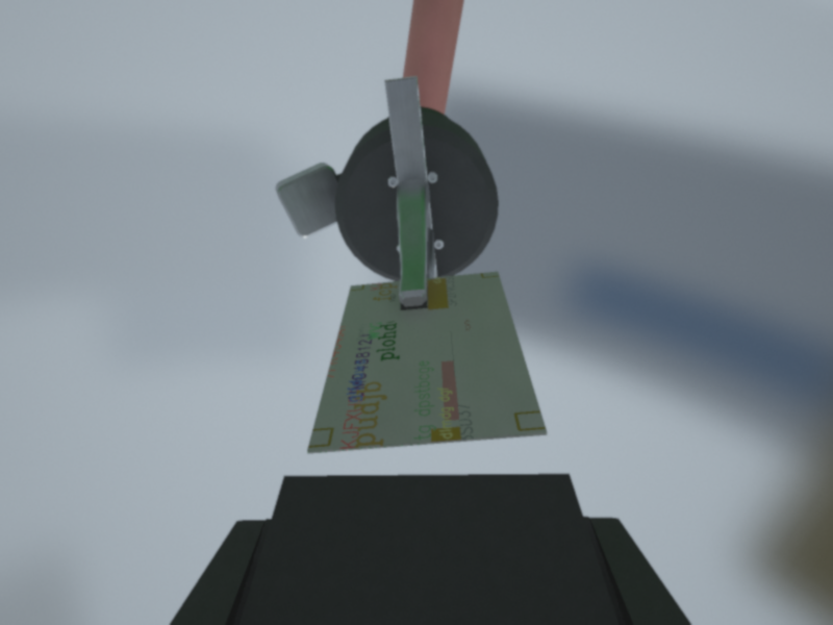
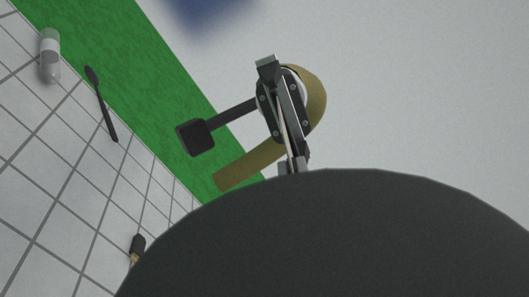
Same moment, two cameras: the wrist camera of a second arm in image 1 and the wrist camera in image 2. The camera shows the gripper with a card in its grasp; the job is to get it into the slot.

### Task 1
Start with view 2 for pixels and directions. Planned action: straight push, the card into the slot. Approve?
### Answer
Not yet. Turn the card 5 degrees counterclockwise, as seen from its rear end. Then push it straight in.
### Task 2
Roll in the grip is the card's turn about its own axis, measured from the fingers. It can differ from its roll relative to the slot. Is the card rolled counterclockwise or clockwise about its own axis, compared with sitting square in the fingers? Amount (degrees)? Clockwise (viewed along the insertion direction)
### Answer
0 degrees
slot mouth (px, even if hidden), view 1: (426, 483)
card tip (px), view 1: (425, 443)
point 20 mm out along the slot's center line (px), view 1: (425, 419)
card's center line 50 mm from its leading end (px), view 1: (424, 329)
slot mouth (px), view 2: (286, 130)
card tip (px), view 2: (286, 135)
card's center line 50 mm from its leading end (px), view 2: (292, 162)
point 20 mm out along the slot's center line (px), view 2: (288, 139)
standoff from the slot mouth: 11 mm
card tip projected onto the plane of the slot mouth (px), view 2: (286, 131)
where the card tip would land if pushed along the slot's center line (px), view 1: (426, 482)
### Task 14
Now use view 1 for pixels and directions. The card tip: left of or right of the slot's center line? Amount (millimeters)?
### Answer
0 mm
